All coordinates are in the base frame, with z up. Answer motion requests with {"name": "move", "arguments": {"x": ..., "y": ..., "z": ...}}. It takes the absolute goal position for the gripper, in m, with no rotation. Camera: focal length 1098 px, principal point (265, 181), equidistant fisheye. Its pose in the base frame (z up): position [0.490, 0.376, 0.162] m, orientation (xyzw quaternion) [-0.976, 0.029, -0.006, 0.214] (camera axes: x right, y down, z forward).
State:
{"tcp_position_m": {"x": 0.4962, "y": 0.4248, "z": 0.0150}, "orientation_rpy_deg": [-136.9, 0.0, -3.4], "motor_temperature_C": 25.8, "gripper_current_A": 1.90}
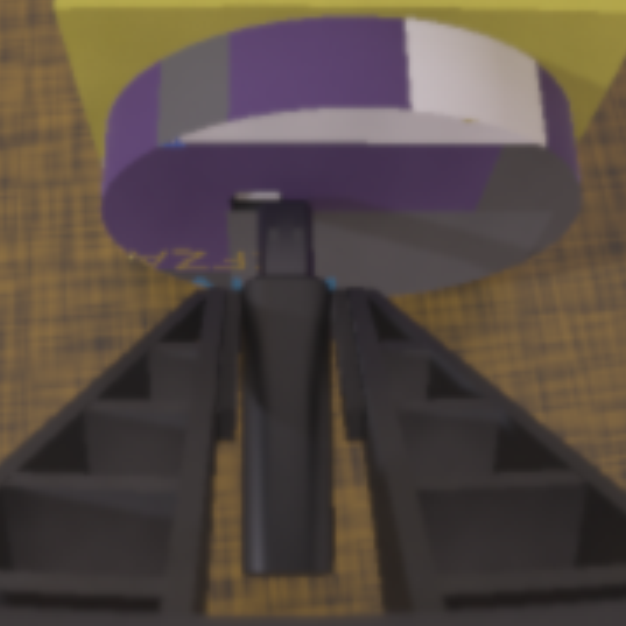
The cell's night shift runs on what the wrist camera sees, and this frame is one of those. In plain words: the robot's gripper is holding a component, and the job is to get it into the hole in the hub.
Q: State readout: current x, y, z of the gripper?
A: {"x": 0.4962, "y": 0.4248, "z": 0.0150}
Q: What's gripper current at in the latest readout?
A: 1.90 A
